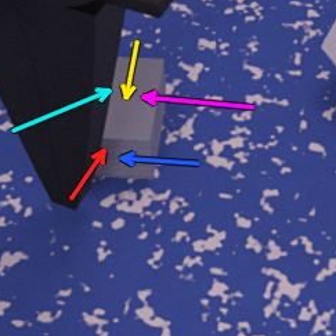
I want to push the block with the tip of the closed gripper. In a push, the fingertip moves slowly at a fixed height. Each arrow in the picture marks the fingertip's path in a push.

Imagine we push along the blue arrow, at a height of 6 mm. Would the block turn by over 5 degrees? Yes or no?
Yes
